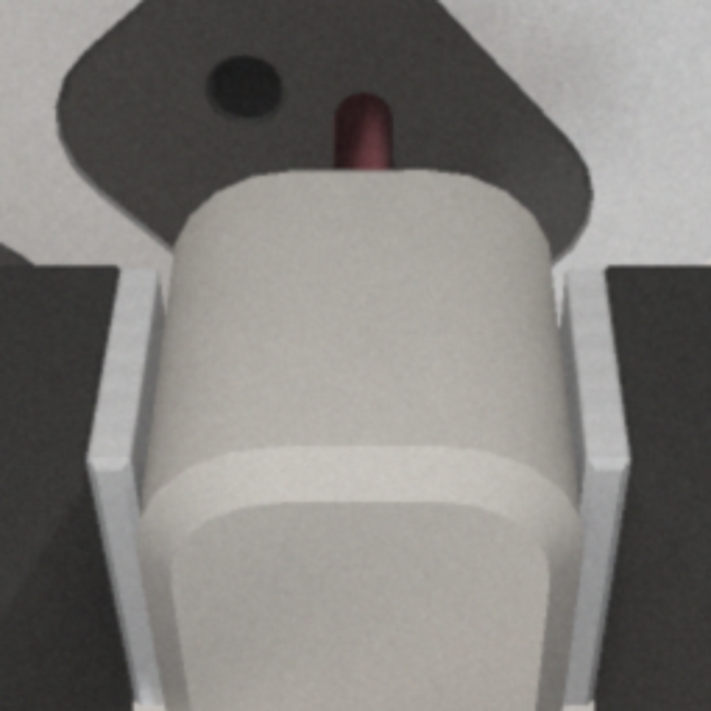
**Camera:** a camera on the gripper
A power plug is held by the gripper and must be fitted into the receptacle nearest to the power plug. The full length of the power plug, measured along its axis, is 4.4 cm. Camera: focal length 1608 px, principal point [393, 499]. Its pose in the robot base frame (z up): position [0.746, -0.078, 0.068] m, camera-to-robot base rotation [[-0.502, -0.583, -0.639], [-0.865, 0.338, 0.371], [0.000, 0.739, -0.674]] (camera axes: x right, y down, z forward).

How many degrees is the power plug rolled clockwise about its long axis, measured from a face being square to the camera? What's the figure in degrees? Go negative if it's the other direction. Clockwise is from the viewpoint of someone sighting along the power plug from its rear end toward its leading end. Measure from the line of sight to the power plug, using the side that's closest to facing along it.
-1

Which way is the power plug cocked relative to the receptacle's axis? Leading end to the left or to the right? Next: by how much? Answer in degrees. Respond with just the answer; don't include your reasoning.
0°

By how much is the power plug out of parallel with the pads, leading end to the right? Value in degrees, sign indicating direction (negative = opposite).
0

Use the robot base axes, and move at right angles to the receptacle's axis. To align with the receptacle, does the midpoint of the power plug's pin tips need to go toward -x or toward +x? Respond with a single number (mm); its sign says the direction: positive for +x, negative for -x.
3

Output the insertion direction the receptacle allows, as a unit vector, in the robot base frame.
[0.00, 0.00, -1.00]

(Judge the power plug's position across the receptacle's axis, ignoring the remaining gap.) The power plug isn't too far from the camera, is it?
Yes, it is.

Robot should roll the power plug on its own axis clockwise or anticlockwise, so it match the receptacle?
anticlockwise

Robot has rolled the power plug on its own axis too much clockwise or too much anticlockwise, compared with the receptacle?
clockwise
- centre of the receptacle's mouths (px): [330, 167]
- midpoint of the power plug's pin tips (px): [365, 216]
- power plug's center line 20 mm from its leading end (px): [364, 392]
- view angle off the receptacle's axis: 36°
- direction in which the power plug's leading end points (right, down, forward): [-0.01, -0.74, 0.67]
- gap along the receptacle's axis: 5 mm
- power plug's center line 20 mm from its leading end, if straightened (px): [361, 392]
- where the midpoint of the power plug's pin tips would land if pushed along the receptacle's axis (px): [365, 180]
